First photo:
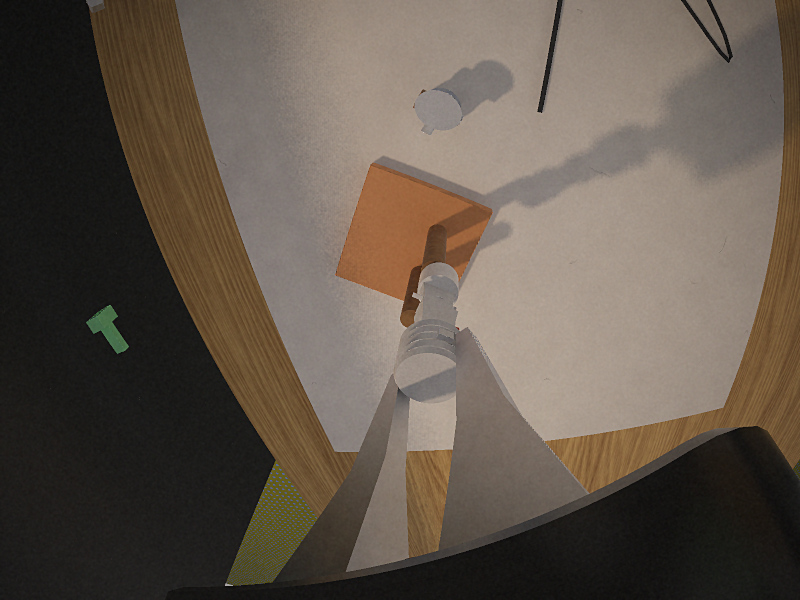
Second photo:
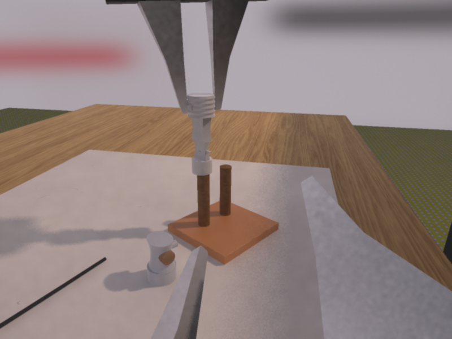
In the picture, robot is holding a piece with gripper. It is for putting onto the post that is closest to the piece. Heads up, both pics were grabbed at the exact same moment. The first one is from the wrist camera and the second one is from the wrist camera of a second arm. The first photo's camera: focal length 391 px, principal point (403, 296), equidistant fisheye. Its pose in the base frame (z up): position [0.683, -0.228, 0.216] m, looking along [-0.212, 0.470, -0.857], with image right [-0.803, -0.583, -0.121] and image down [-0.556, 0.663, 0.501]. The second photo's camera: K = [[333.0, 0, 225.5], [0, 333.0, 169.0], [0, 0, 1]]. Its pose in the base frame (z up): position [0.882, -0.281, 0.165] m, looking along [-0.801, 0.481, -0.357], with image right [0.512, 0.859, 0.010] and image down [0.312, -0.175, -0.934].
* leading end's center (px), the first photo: (439, 279)
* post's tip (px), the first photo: (432, 271)
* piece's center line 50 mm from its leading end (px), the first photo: (432, 346)
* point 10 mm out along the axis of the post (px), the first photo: (431, 281)
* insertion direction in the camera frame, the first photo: [0.12, -0.50, 0.86]
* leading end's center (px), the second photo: (202, 172)
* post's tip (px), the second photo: (203, 174)
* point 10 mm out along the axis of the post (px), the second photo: (203, 163)
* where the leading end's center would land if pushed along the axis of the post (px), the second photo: (202, 172)
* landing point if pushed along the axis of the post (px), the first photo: (439, 279)
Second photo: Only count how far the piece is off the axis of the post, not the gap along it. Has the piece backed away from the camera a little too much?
Yes
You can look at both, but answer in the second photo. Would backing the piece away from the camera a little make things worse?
Yes
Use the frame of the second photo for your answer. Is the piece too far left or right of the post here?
left
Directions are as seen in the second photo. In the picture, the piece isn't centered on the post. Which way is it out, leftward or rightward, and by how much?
Leftward, 1.0 mm
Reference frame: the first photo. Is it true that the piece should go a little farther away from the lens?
No
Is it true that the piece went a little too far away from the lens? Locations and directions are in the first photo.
Yes
